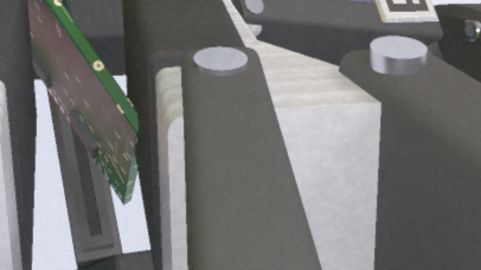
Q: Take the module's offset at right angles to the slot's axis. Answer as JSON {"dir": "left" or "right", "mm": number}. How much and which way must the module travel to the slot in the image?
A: {"dir": "right", "mm": 0.7}
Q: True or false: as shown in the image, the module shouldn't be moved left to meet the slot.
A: True
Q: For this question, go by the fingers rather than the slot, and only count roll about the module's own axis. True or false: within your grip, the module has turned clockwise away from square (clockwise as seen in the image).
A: False
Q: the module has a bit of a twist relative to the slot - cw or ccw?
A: ccw
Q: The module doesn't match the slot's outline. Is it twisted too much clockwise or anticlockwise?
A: anticlockwise
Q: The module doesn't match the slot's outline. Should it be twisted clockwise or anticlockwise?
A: clockwise
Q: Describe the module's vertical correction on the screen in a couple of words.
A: Move it down
